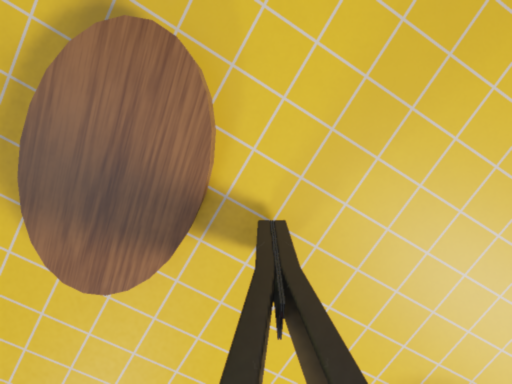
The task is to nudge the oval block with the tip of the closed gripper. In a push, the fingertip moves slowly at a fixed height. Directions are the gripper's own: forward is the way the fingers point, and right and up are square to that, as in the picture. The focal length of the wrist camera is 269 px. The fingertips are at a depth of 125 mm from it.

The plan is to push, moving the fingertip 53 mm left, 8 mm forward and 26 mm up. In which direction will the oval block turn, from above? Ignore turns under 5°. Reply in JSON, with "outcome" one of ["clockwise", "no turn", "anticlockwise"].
{"outcome": "no turn"}

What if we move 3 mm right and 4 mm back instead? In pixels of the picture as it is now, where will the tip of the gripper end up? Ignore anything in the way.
(278, 242)

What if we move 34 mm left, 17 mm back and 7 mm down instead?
(193, 278)
